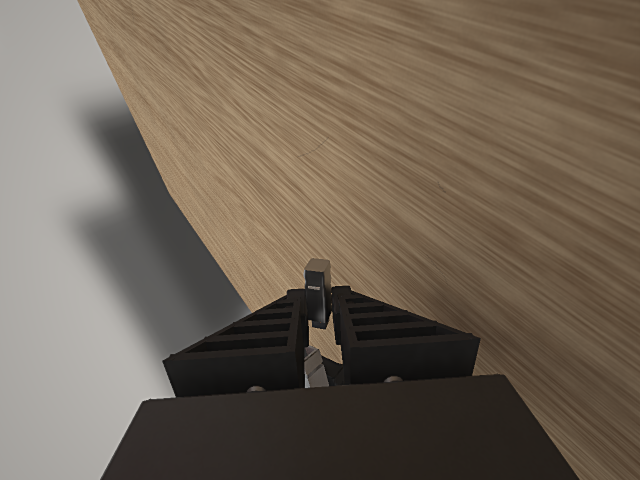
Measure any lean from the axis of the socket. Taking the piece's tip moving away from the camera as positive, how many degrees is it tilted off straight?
11°
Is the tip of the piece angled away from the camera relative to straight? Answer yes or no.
yes
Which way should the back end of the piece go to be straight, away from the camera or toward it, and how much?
Away from the camera, 11 degrees.
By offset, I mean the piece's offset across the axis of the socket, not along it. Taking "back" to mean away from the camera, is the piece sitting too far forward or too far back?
too far back
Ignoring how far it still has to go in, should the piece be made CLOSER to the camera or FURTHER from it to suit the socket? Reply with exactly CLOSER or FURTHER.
CLOSER
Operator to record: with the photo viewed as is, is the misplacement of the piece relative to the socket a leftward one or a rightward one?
Rightward
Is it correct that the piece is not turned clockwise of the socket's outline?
Yes
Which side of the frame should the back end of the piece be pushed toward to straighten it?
Left
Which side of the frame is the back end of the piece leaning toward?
Right
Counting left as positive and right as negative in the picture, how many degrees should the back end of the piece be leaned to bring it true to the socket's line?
8°
